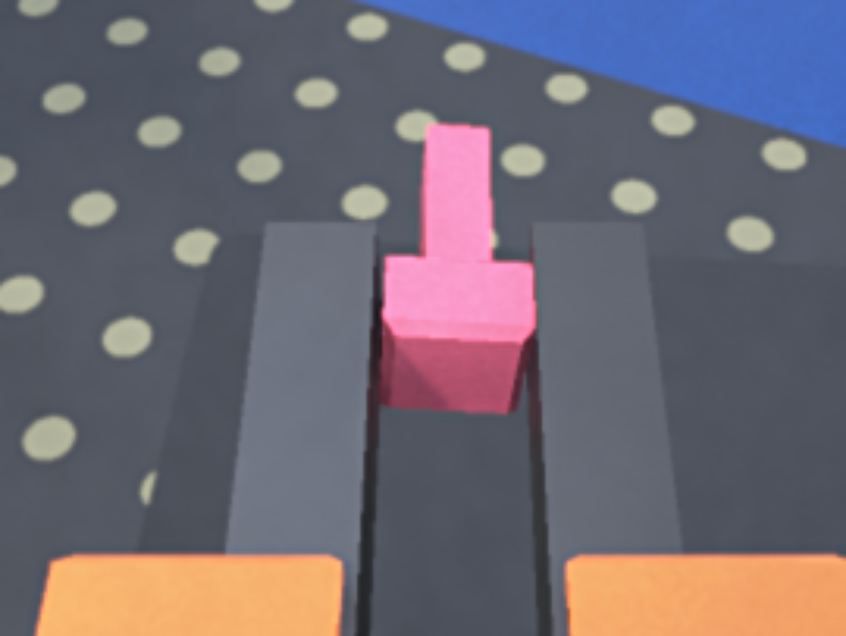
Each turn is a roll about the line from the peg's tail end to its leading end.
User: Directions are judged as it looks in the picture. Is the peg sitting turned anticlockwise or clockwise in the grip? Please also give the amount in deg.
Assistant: 5 degrees clockwise
